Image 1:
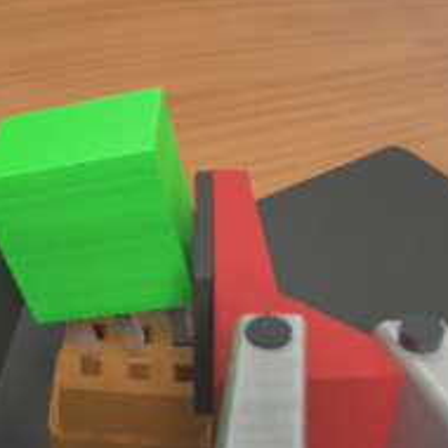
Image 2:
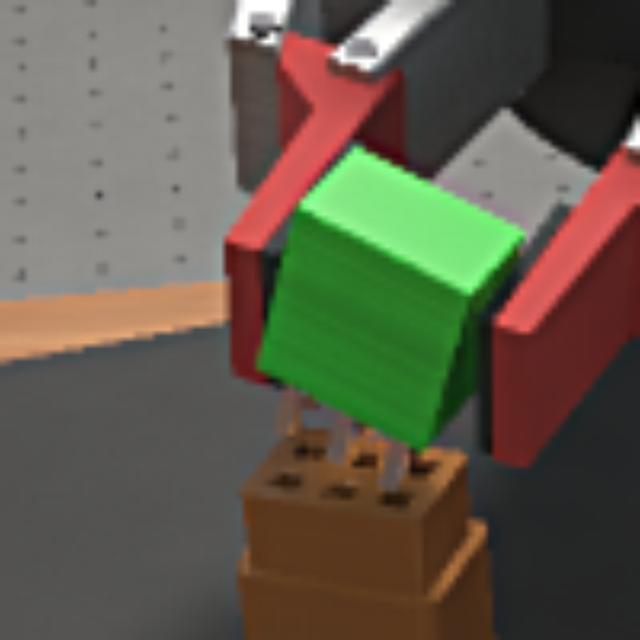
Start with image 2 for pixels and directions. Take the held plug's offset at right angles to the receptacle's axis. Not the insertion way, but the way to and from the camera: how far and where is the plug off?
1.0 mm too close to the camera

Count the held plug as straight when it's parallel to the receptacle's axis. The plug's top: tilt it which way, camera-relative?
Away from the camera.

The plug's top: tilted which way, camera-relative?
Toward the camera.

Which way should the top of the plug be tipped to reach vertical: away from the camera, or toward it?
away

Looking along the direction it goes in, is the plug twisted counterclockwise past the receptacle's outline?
No.

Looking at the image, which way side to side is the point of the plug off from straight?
Left

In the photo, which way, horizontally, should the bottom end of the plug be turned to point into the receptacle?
Right

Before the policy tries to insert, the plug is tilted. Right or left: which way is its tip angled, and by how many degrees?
Left, 16 degrees
